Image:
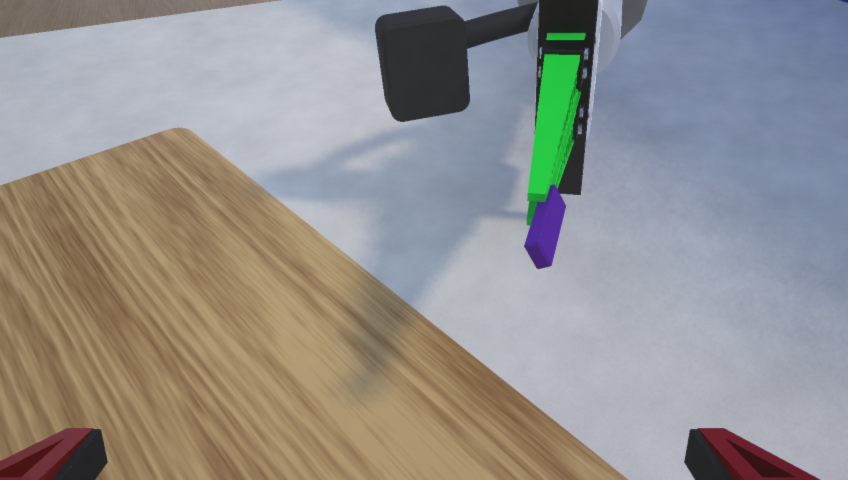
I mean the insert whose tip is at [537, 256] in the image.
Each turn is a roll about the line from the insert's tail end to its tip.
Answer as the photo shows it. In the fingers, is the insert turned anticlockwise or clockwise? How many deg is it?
anticlockwise, 27°

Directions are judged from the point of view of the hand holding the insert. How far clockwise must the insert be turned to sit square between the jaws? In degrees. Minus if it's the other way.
-27
